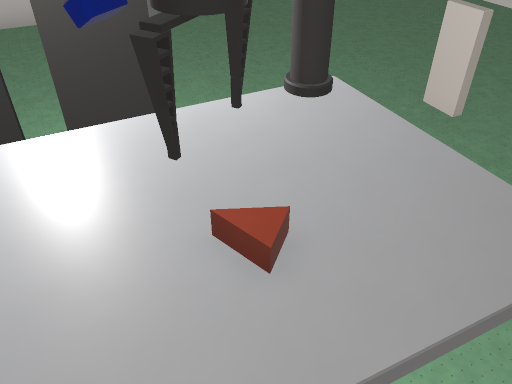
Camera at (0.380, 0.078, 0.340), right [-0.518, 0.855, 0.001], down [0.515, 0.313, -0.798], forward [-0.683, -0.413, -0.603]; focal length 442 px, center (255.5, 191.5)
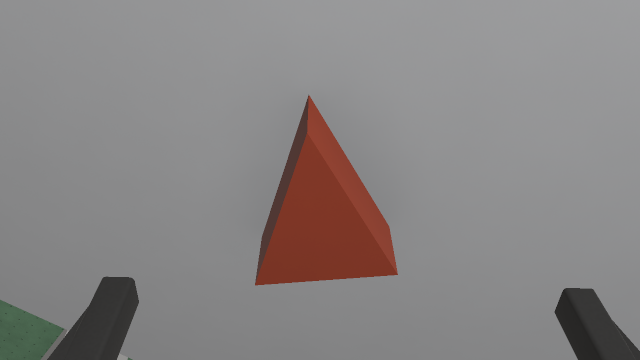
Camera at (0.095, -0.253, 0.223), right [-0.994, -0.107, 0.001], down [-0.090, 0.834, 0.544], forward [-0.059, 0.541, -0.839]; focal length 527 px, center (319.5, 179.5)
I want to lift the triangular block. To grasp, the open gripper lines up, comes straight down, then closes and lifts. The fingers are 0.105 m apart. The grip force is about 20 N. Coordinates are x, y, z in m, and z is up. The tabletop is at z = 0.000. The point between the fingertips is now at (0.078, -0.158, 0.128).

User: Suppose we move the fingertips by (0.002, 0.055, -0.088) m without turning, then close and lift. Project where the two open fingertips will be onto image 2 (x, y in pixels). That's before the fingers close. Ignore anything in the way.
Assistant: (200, 235) and (435, 241)

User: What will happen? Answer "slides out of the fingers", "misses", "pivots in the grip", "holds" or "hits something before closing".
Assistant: misses

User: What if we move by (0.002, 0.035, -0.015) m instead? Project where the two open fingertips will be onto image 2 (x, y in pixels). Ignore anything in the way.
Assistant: (155, 336) and (495, 344)

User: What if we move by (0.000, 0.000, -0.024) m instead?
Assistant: (161, 229) and (526, 239)

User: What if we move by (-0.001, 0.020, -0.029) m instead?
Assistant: (173, 268) and (505, 276)

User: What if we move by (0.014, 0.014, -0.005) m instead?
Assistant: (93, 312) and (483, 321)

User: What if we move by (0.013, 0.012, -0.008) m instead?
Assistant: (103, 297) and (486, 306)

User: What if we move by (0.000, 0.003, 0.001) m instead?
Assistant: (137, 301) and (554, 310)
